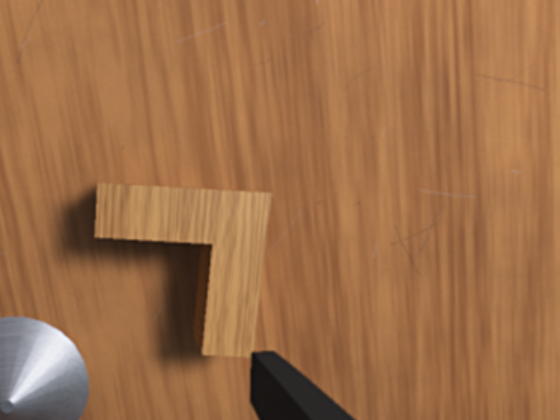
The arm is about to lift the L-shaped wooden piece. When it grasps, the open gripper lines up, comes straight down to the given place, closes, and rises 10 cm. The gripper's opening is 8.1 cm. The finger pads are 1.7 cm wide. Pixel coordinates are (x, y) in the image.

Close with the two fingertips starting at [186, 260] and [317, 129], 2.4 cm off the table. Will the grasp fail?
No.
